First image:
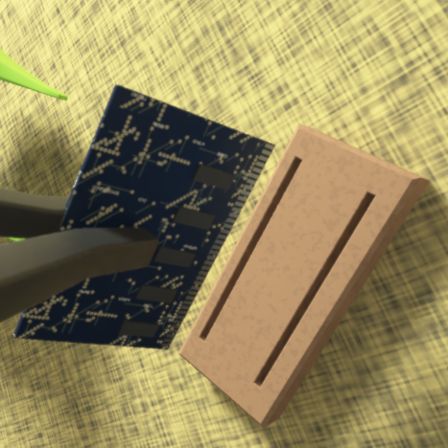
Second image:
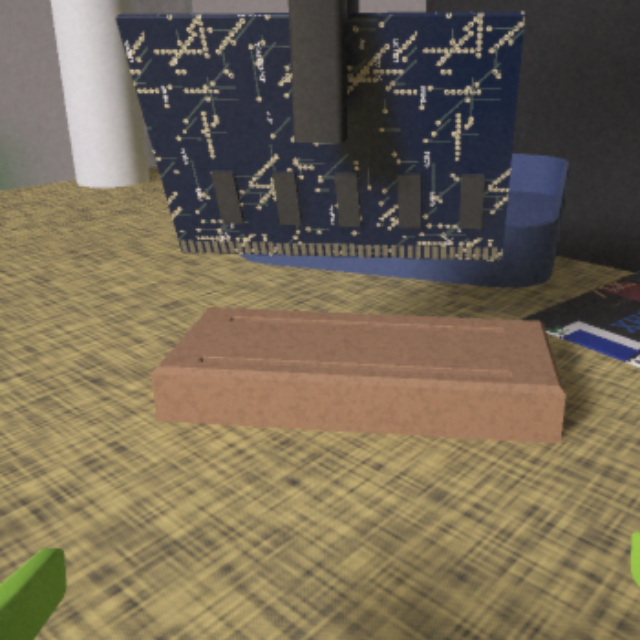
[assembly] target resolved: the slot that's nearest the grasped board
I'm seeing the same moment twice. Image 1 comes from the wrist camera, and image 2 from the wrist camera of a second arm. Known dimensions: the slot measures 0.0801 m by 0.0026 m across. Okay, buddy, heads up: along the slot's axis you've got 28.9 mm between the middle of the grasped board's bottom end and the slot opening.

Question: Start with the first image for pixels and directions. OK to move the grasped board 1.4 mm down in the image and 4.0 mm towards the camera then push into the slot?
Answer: Not yet. That move goes the wrong way. Tilt the grasped board's rear end 12° down in the image and 16° towards the camera, pivoting on its leading end. Shift the grasped board 1.4 mm down in the image and 4.0 mm away from the camera. Then slide it straight in.
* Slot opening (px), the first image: (247, 254)
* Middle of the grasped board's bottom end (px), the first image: (217, 253)
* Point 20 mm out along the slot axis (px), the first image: (220, 257)
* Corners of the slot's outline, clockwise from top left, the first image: (294, 159), (300, 162), (205, 339), (200, 335)
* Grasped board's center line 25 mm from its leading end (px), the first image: (157, 241)
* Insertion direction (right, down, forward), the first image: [0.66, 0.01, 0.75]
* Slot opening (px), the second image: (352, 366)
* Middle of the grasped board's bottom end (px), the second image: (339, 255)
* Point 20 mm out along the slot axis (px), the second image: (352, 293)
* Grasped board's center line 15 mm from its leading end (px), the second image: (334, 203)
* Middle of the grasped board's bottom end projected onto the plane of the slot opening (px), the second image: (340, 361)
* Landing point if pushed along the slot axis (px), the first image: (256, 250)

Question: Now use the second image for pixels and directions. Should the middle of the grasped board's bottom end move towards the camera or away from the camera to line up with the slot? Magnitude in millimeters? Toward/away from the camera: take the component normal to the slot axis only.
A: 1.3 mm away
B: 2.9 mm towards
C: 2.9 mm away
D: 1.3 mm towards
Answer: B

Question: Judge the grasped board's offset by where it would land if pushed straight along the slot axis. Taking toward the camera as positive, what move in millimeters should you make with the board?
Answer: 2.9 mm
